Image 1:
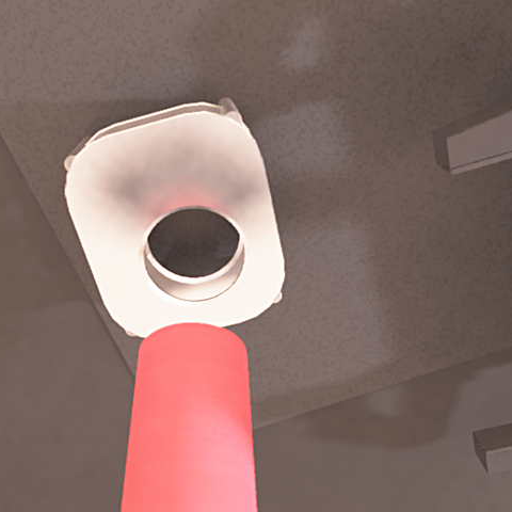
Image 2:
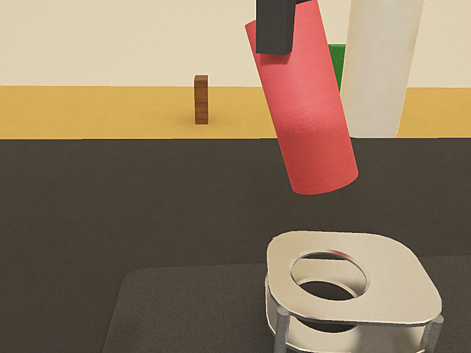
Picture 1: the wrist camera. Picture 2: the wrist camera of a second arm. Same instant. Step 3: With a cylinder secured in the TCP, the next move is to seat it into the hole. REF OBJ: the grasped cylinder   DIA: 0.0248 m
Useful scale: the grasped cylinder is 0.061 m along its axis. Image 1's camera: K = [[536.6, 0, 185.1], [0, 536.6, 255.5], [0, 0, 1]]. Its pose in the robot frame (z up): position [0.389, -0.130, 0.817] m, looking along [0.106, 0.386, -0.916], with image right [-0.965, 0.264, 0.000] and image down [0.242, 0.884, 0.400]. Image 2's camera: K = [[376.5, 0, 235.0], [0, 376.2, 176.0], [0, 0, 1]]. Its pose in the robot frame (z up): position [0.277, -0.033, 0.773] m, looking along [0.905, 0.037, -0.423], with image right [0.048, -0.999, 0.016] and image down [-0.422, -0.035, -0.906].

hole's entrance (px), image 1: [194, 258]
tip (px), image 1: [192, 355]
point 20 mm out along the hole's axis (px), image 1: [195, 289]
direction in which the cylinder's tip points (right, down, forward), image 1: [0.03, -0.69, 0.72]
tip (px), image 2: [324, 180]
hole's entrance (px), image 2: [328, 272]
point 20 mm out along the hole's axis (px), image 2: [335, 231]
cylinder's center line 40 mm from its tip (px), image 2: [296, 74]
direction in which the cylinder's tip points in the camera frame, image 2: [0.31, 0.91, 0.28]
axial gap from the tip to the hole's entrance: 41 mm
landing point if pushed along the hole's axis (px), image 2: [313, 267]
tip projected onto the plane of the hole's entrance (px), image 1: [191, 278]

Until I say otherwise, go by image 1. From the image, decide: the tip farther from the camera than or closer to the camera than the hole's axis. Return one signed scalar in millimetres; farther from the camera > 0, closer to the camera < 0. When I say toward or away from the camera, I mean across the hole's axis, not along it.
7

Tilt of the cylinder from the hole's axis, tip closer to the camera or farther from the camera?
closer

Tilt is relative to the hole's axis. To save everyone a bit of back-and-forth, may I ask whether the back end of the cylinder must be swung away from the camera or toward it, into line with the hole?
Toward

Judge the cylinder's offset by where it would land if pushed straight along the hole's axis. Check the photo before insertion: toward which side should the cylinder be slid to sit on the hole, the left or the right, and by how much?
The right, 1 mm

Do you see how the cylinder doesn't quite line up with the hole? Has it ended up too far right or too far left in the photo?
It's ended up too far left.
